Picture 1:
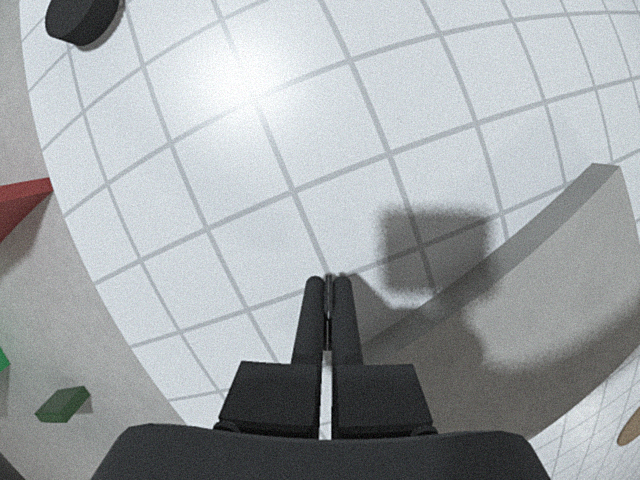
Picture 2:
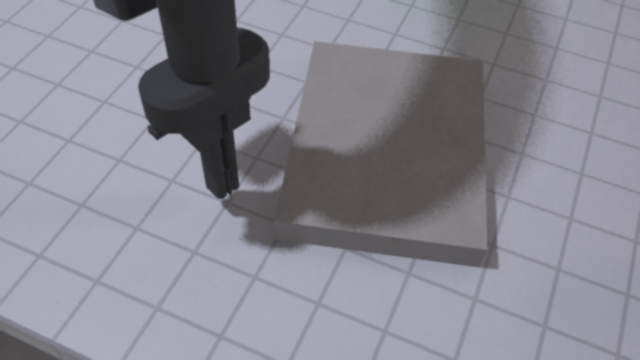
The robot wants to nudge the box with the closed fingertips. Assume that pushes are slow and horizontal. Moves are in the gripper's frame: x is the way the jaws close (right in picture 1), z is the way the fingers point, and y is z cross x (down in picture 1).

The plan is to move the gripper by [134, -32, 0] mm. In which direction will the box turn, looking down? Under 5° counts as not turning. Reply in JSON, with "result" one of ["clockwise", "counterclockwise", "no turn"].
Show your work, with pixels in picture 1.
The push goes from [328, 295] to [581, 231].
In picture 1, it goes mostly right.
The center of mass is at [533, 354]. Projected to the push's height, it's at [539, 361].
The push's line passes above the center of mass.
Pushing right, above the center of mass, turns it clockwise.
Answer: {"result": "clockwise"}

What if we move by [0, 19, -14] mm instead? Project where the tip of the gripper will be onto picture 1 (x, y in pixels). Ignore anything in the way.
[327, 348]

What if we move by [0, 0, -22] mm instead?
[328, 319]

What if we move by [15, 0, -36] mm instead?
[372, 339]
